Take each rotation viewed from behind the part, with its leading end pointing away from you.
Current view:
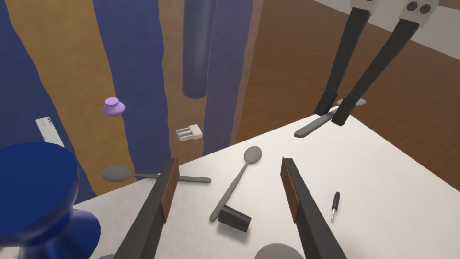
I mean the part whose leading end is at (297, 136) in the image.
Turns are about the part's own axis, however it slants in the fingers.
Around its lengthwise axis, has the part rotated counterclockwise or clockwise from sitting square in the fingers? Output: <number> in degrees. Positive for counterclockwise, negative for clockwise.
-21
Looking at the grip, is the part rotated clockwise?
Yes
